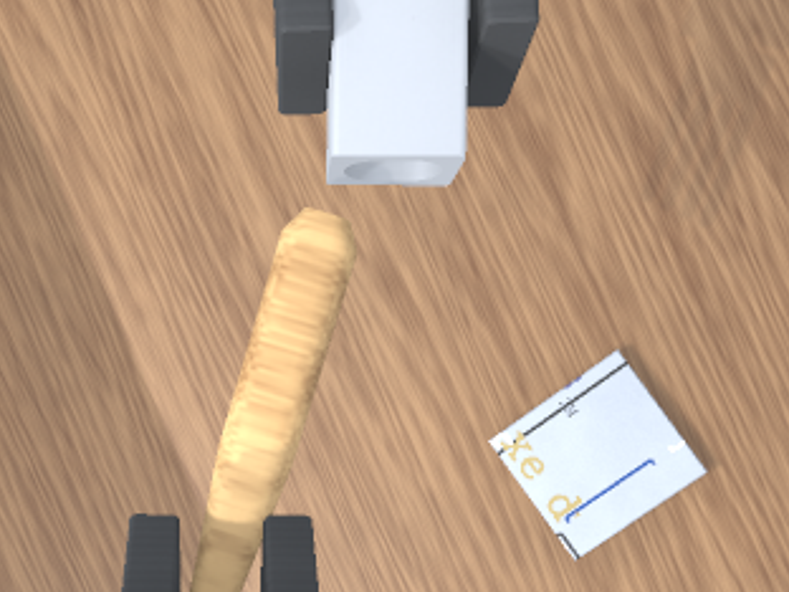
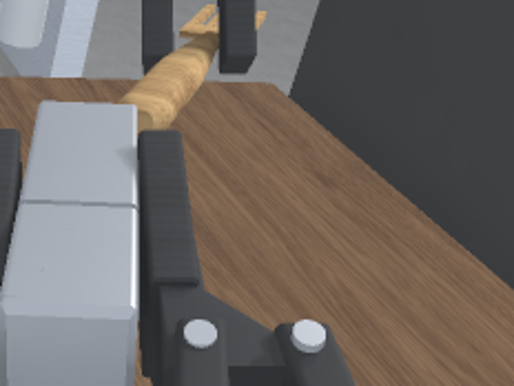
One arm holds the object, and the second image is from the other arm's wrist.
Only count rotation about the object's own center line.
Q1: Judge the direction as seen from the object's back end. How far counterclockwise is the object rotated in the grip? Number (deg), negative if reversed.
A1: 4
